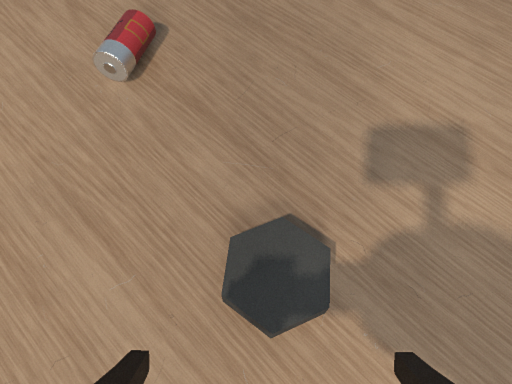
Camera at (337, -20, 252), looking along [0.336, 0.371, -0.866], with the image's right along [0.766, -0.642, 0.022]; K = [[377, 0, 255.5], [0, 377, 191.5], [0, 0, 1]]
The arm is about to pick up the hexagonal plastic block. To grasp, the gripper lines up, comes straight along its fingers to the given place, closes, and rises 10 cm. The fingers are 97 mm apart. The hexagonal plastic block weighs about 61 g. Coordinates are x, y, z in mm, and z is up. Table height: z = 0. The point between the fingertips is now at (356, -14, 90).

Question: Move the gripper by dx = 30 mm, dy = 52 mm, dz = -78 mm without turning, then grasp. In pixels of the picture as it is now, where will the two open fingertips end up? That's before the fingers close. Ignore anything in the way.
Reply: (172, 275) and (321, 276)

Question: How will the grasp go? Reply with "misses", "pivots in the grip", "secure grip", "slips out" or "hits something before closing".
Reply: hits something before closing
